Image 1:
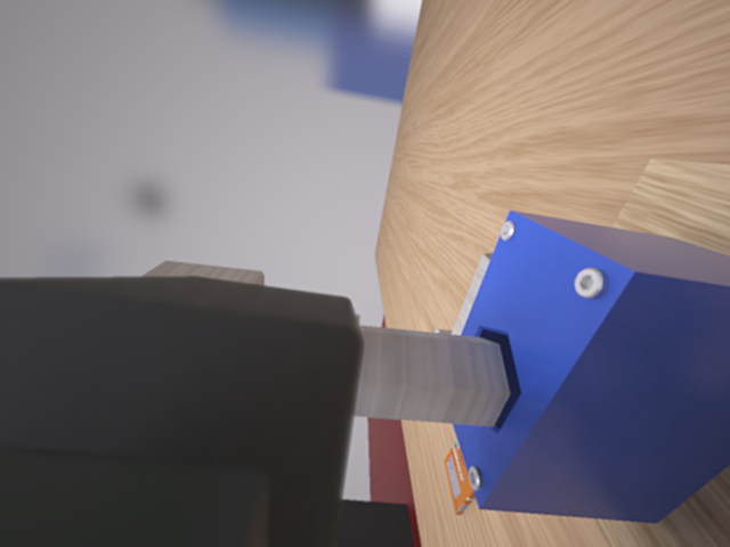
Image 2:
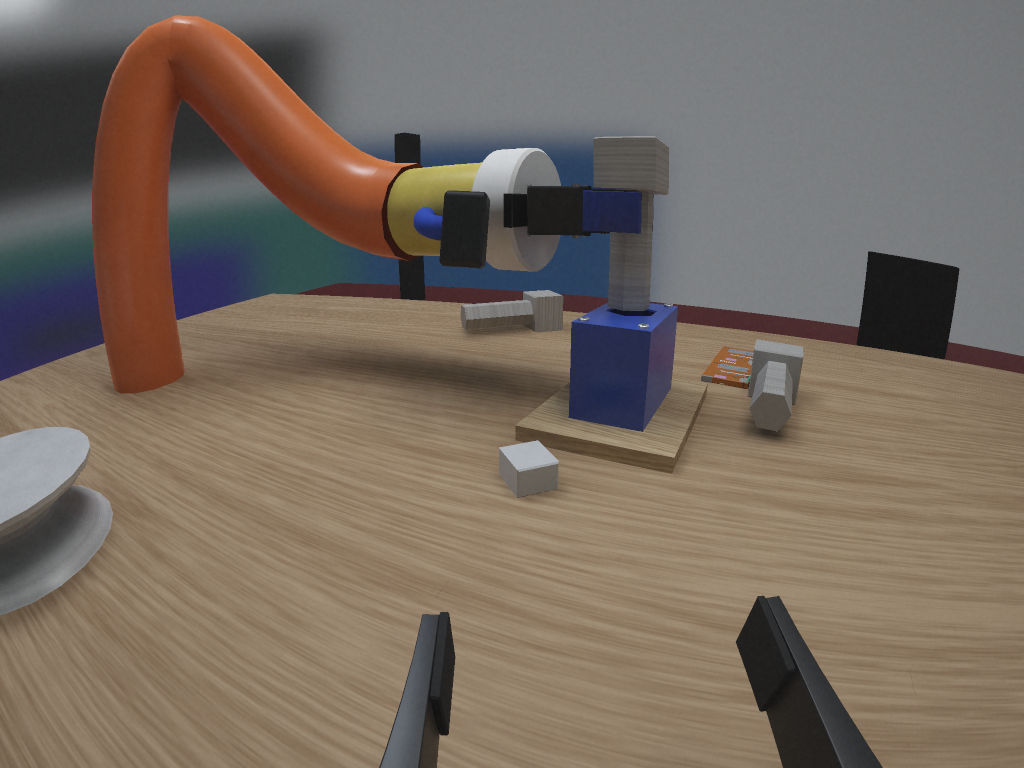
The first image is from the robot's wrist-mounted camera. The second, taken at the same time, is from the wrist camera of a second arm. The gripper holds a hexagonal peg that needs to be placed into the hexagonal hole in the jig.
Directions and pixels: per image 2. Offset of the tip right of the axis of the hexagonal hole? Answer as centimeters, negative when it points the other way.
-0.20
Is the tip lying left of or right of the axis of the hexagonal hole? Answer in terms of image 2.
Left
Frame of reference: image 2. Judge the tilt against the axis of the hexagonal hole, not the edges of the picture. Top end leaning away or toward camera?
away
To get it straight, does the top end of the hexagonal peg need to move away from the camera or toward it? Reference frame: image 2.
Toward
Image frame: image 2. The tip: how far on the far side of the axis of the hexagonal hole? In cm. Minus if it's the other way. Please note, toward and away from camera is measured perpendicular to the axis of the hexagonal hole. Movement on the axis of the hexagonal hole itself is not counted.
+0.04
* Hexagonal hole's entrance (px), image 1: [487, 373]
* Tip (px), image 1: [484, 377]
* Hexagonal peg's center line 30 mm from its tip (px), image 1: [389, 369]
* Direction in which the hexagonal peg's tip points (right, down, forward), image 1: [0.99, 0.11, 0.07]
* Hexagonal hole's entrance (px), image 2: [631, 310]
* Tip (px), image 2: [628, 307]
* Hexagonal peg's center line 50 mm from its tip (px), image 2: [631, 227]
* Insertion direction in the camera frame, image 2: [0.01, 0.94, 0.34]
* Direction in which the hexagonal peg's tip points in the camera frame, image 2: [0.00, 0.95, 0.31]
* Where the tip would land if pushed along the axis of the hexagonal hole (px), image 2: [628, 310]
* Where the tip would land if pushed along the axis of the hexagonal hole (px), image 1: [490, 378]
